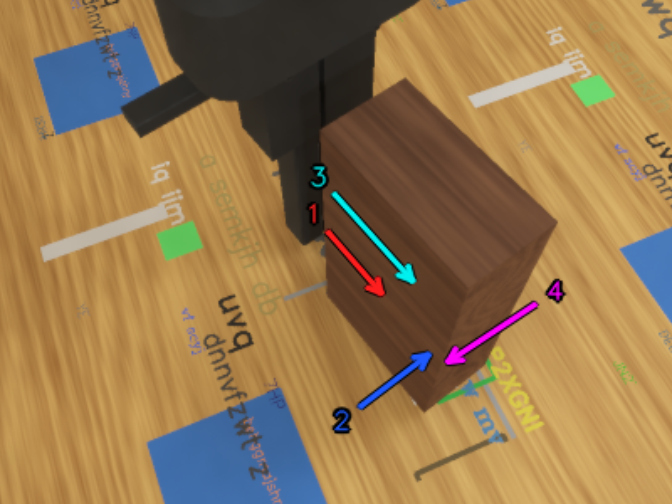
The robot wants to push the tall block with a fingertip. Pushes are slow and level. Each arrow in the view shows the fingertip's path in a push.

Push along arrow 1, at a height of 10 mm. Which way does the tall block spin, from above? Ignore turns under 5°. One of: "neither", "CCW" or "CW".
neither
